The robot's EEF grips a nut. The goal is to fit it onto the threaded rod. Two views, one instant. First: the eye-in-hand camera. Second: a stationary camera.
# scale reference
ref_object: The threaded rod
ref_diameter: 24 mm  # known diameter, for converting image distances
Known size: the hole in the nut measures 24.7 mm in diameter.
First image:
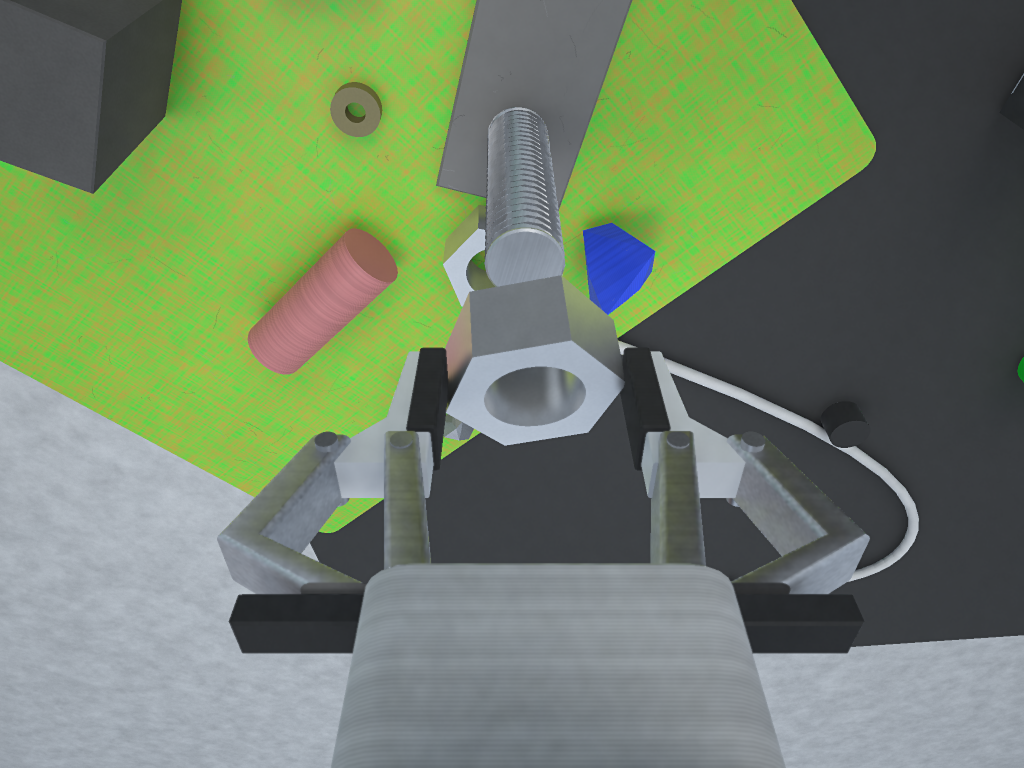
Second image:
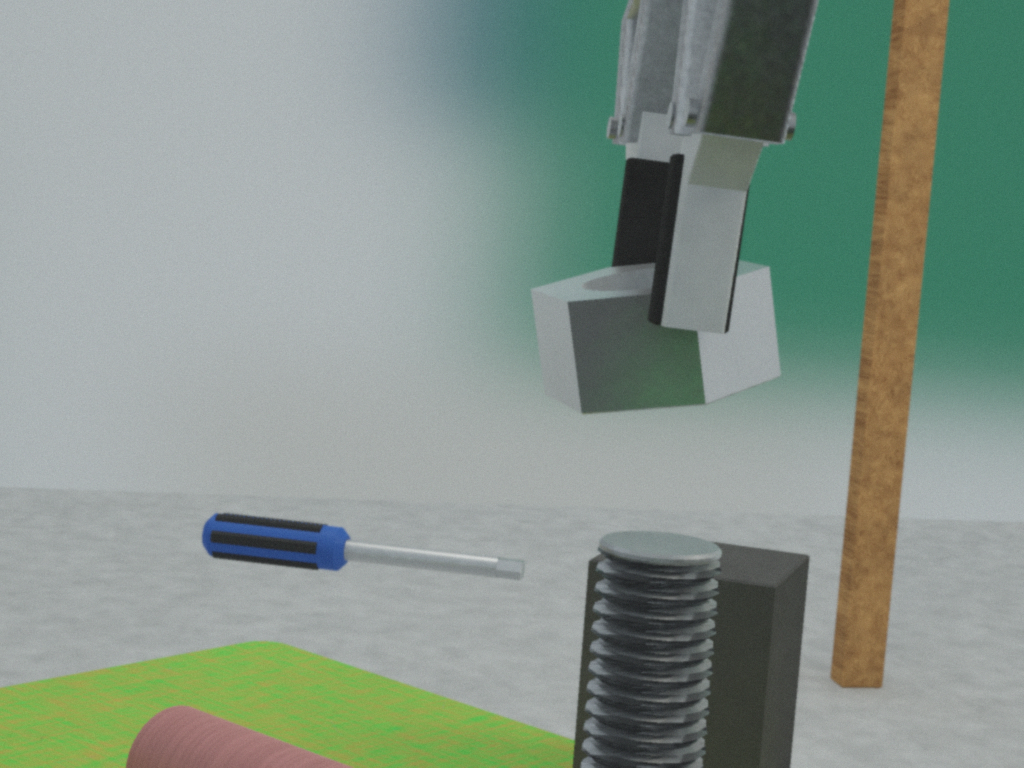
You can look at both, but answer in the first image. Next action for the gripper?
Tilt the nut's back end 2.5° left and 12.1° toward the camera, pivoting on its leading end. Shift the nut 2 mm toward the camera. Then guide it straight on.
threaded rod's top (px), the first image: (525, 265)
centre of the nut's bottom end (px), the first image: (527, 333)
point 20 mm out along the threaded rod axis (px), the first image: (527, 305)
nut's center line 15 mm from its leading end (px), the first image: (533, 380)
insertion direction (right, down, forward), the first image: [-0.02, -0.66, 0.75]
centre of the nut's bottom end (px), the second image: (660, 386)
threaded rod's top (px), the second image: (660, 542)
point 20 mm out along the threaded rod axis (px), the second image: (669, 437)
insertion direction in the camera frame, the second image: [-0.07, 0.99, 0.12]
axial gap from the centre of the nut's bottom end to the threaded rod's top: 29 mm
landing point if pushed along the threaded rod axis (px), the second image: (648, 542)
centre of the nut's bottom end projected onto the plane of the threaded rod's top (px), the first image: (524, 272)
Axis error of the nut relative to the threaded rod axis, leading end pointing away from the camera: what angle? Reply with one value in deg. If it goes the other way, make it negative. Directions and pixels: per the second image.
5.4
